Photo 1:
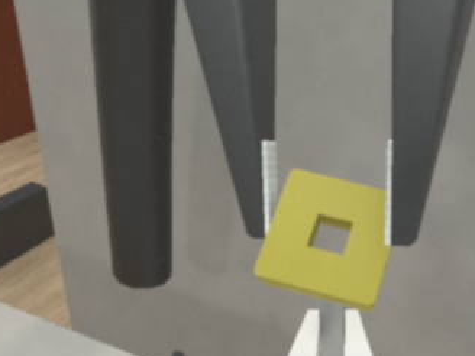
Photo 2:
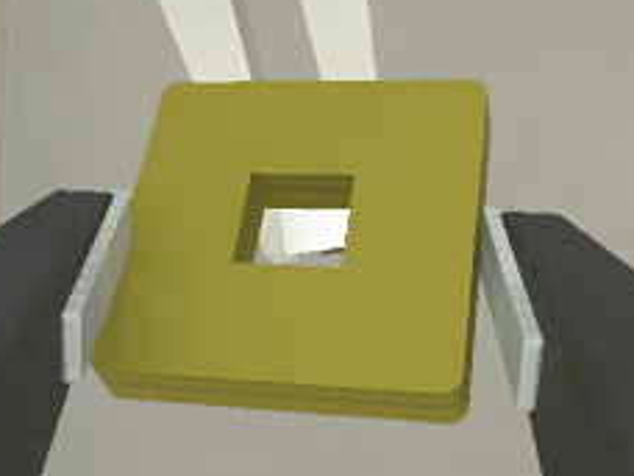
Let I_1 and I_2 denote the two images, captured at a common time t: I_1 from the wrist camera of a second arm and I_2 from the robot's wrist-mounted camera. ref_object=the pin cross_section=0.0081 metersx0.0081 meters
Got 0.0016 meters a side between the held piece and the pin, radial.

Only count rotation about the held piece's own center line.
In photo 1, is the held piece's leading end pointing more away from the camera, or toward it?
away

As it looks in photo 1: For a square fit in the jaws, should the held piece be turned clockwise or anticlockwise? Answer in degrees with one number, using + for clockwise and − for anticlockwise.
-6.7

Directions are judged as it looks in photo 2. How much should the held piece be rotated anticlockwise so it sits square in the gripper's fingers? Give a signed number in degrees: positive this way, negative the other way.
6.7

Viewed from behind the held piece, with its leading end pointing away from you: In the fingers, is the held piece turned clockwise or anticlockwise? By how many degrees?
clockwise, 6.7°

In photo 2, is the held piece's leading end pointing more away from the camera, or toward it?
away

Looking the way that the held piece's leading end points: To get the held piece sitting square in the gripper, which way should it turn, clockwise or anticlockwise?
anticlockwise
